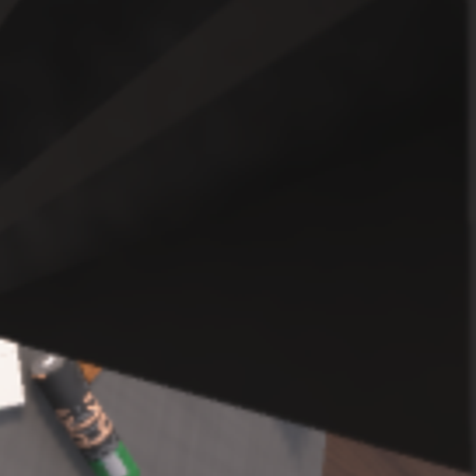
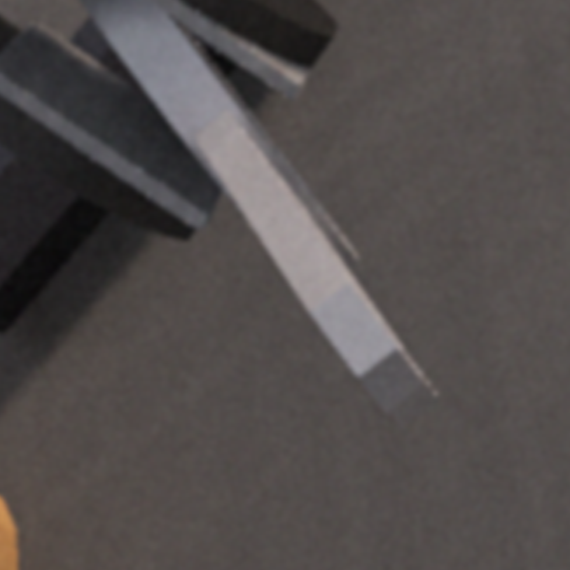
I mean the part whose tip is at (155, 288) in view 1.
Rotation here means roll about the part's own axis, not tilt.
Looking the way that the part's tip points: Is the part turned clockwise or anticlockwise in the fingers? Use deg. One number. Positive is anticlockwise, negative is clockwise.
19
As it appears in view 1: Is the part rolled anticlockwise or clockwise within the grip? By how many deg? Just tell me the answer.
Anticlockwise, 19°
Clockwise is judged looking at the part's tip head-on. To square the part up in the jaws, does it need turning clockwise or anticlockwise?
Anticlockwise
